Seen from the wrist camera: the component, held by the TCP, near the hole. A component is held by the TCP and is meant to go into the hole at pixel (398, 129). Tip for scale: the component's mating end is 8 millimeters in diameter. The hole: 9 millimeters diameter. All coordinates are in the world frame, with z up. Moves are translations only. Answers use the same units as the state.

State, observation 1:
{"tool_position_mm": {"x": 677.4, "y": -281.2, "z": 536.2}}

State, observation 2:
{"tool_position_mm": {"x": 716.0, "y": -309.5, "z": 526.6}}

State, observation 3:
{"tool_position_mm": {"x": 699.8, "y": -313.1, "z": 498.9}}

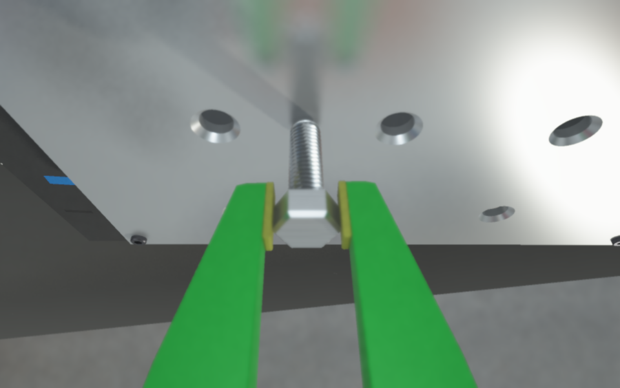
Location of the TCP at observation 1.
{"x": 677.4, "y": -281.2, "z": 536.2}

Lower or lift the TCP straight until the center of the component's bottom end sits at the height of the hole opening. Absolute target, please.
{"x": 699.8, "y": -313.1, "z": 497.5}
